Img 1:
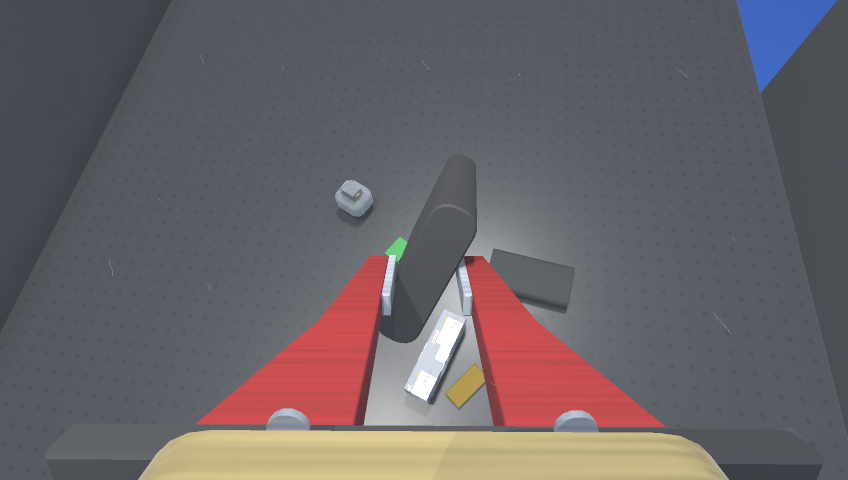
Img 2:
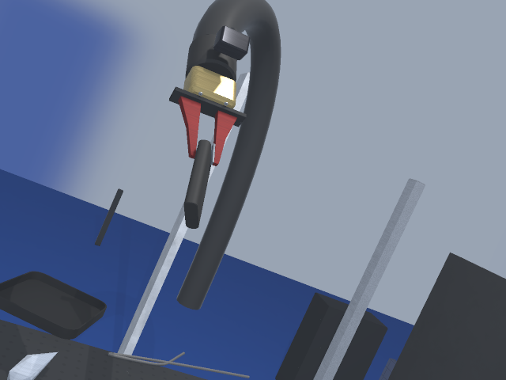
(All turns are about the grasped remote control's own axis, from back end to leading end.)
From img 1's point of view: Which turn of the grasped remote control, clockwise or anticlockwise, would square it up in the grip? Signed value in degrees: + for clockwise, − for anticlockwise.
-26

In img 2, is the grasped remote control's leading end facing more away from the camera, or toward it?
toward
